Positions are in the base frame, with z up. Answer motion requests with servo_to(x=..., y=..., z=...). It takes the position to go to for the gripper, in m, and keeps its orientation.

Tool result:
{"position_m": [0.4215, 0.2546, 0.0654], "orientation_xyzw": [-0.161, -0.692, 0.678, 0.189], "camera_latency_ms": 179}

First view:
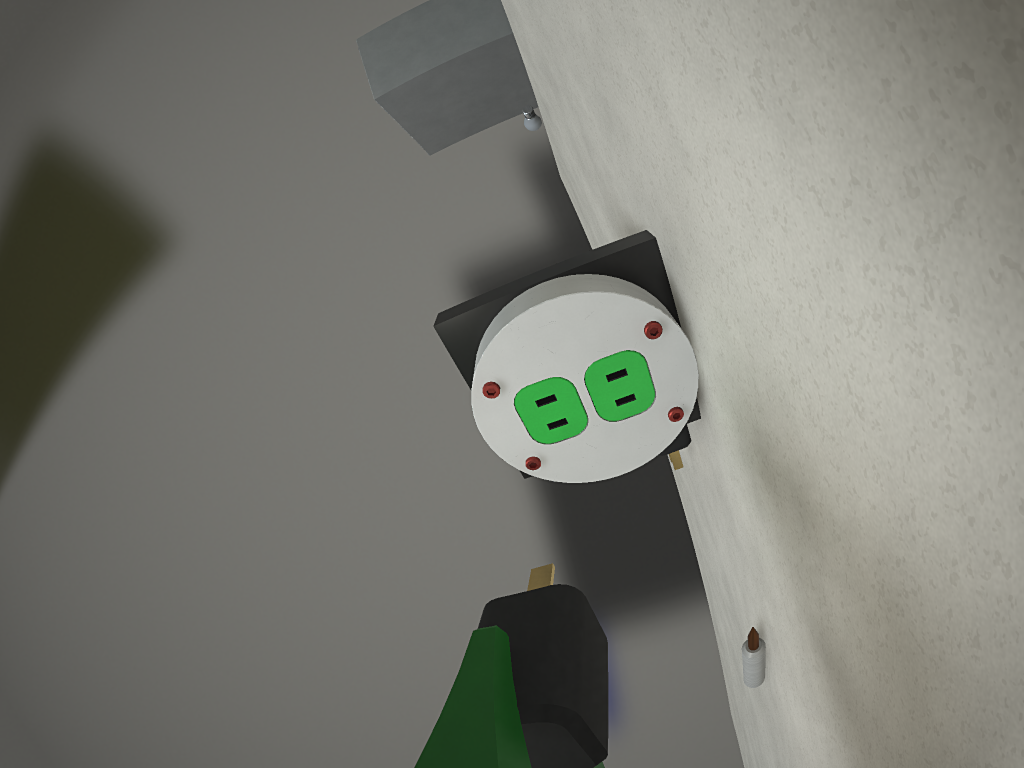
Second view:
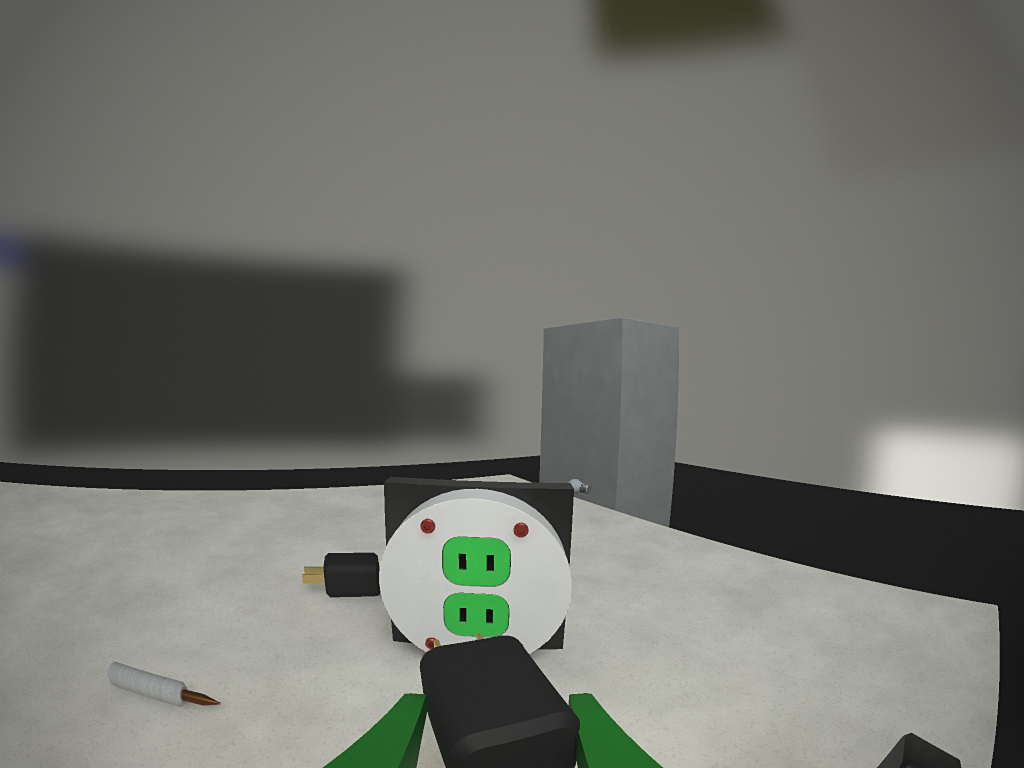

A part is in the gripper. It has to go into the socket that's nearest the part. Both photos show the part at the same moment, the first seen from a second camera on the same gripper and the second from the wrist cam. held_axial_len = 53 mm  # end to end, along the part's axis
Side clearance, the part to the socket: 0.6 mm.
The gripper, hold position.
servo_to(x=0.4215, y=0.2546, z=0.0654)
